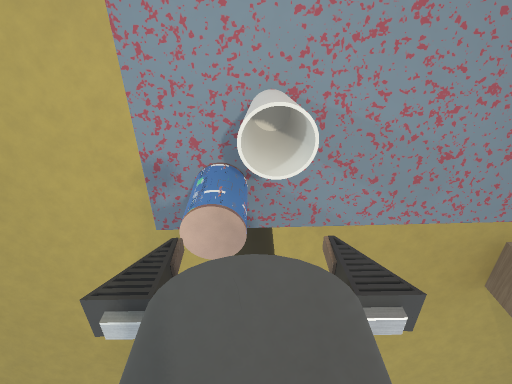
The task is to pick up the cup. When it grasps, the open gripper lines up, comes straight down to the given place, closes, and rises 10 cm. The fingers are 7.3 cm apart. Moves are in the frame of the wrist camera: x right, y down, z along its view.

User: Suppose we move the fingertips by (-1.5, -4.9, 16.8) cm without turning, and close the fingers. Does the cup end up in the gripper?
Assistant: No

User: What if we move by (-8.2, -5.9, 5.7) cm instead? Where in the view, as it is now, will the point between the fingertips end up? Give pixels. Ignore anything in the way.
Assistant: (137, 146)

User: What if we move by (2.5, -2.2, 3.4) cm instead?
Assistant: (293, 199)

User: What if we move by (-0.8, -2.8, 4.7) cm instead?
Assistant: (242, 190)

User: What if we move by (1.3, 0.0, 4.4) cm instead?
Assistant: (272, 232)
